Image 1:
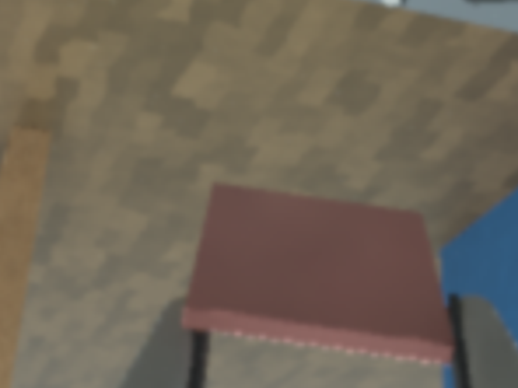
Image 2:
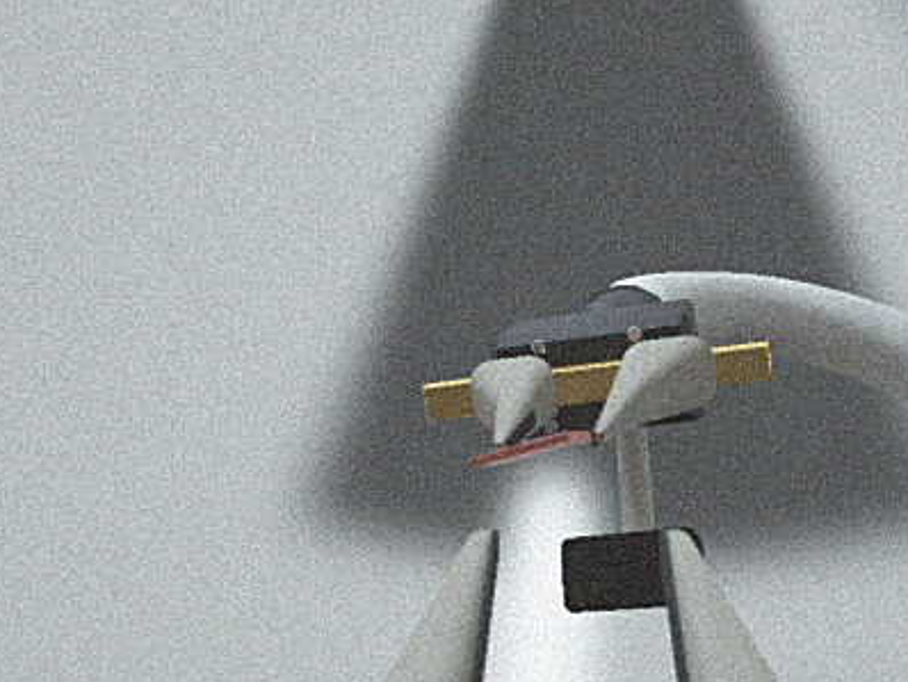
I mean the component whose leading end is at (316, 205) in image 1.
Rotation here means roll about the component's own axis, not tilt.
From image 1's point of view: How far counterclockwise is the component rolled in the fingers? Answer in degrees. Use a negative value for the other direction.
-9.2
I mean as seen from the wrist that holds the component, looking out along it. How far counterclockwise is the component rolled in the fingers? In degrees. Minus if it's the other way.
-9.2
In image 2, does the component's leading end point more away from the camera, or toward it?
Toward
